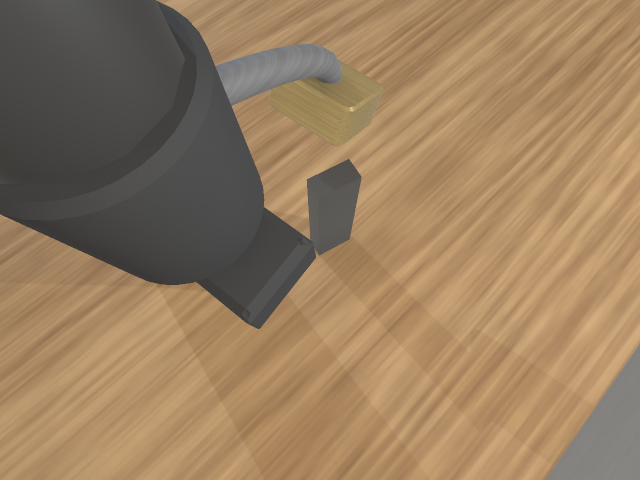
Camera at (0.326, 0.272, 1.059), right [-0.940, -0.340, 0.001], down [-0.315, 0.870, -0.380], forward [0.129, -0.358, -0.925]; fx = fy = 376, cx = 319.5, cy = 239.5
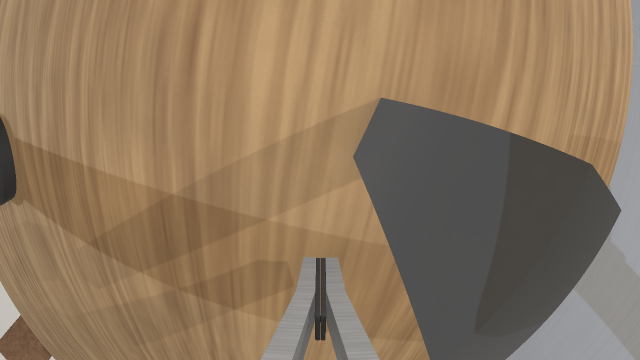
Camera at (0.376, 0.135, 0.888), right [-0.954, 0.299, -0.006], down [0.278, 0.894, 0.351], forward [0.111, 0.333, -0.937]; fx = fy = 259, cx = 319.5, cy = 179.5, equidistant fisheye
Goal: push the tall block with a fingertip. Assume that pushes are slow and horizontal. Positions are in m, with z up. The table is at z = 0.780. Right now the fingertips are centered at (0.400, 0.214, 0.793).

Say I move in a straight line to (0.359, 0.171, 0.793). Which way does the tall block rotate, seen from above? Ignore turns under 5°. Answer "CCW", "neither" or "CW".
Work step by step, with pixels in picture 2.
The push goes from (320, 272) to (390, 165).
In picture 2, it goes mostly up.
The center of mass is at (420, 168). Projected to the push's height, it's at (388, 140).
The push's line passes right of the center of mass.
Pushing up, right of the center of mass, turns it counterclockwise.
Answer: CCW

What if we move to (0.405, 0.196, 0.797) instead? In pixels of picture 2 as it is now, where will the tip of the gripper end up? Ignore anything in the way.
(298, 251)
